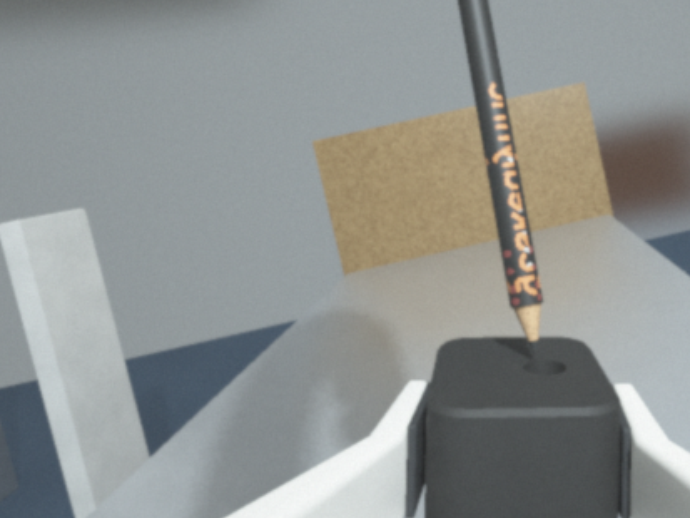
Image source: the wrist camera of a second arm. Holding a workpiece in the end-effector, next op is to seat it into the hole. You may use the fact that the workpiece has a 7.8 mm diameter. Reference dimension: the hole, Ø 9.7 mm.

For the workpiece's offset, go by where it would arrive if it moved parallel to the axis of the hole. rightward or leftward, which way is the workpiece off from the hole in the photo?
leftward
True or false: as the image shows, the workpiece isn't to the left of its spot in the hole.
False
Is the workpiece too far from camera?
Yes
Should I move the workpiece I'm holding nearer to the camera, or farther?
I should move it nearer.
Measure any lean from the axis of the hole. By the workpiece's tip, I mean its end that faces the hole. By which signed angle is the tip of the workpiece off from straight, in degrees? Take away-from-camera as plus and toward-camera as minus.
-11°
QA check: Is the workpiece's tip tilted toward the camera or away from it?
The tip is tilted 11° toward the camera.
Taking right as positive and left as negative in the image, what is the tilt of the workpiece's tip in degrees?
12°
